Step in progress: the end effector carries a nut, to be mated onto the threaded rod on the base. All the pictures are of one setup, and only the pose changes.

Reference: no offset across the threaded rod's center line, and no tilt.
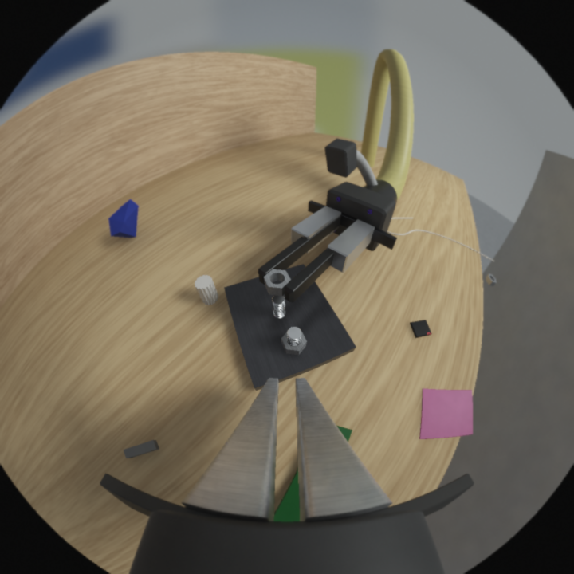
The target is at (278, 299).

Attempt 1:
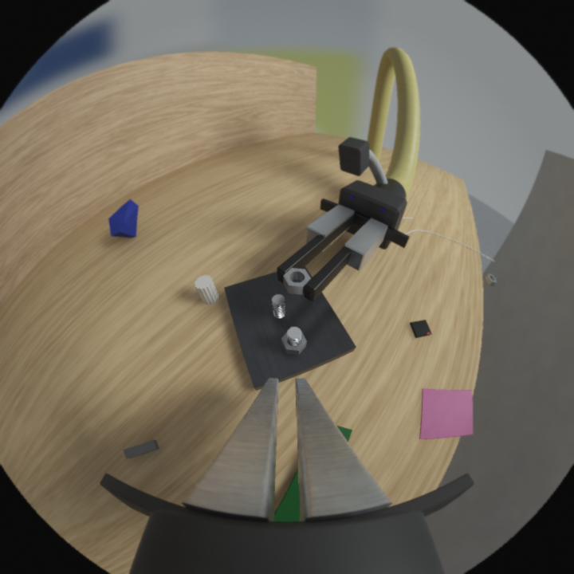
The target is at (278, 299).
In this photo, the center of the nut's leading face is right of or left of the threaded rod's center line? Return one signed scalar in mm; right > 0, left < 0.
13.3
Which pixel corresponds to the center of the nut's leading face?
(296, 285)
